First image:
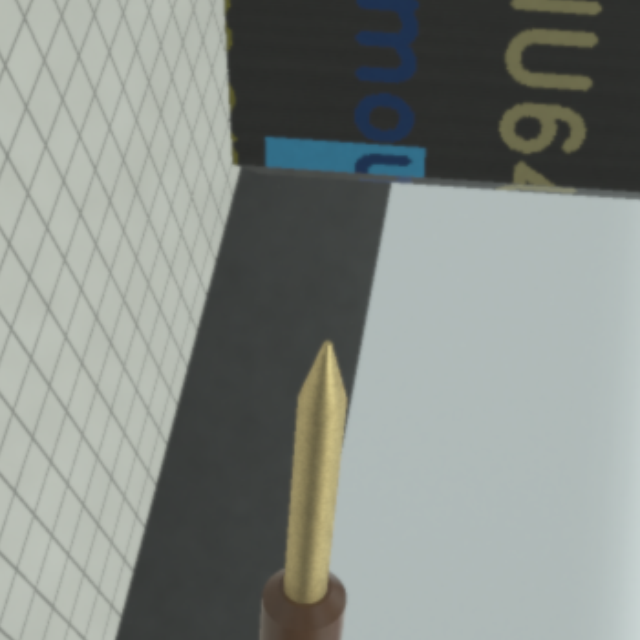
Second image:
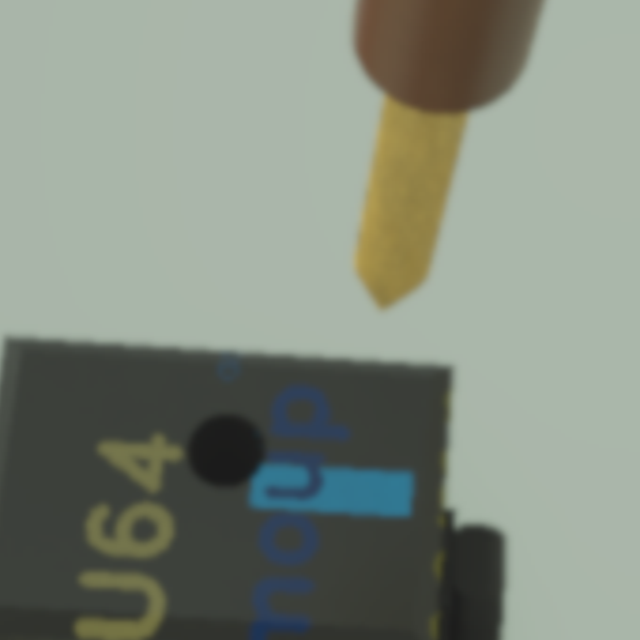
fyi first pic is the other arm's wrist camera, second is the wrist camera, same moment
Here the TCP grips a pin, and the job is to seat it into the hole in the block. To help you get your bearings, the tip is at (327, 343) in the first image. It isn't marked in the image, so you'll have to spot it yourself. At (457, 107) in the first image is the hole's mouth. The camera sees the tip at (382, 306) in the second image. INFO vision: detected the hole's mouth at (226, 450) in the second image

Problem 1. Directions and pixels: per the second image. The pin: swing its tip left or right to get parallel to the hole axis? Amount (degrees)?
4° right

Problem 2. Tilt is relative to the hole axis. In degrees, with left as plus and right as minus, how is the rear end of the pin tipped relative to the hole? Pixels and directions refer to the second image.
-4°

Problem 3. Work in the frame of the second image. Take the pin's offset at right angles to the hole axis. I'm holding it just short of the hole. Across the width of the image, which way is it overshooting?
To the right.
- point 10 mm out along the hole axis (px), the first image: (452, 197)
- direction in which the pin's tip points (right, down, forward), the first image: [0.14, -0.80, -0.58]
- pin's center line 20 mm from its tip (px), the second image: (407, 190)
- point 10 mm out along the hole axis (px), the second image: (221, 407)
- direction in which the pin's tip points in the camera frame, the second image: [-0.16, 0.44, 0.88]
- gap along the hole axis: 30.4 mm
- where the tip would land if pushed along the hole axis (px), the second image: (378, 449)
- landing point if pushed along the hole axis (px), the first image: (327, 93)

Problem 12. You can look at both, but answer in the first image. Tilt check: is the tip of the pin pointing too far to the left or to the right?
right

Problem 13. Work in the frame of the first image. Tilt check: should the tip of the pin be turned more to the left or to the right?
left
